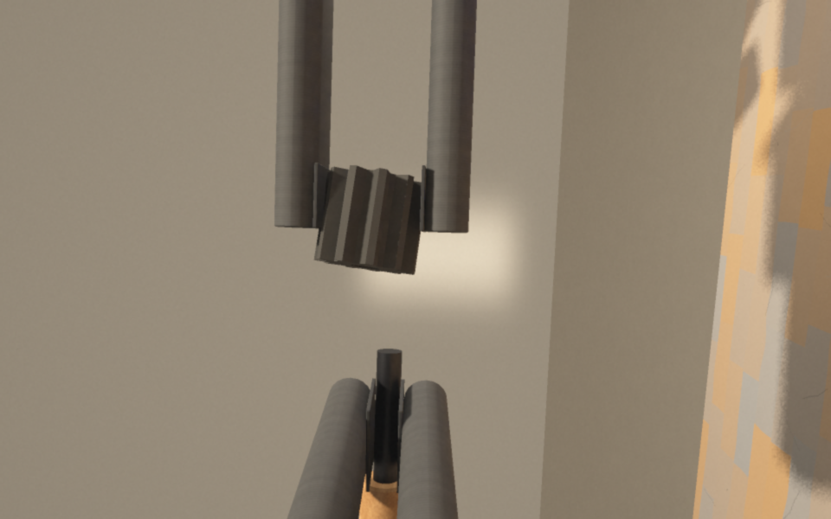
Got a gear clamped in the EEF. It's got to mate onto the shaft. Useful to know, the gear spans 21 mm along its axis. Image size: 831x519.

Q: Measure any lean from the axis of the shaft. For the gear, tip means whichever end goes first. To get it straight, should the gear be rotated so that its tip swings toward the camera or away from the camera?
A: Away from the camera

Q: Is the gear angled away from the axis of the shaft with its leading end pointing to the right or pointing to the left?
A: left

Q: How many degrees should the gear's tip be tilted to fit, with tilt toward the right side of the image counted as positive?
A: 7°
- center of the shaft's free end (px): [389, 351]
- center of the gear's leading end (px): [365, 267]
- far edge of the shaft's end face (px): [389, 348]
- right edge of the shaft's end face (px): [402, 351]
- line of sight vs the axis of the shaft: 79 deg
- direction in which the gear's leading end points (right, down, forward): [-0.14, 0.99, -0.09]
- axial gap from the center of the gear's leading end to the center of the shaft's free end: 19 mm
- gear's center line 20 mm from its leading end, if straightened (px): [367, 180]
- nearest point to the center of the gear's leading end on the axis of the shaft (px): [392, 268]
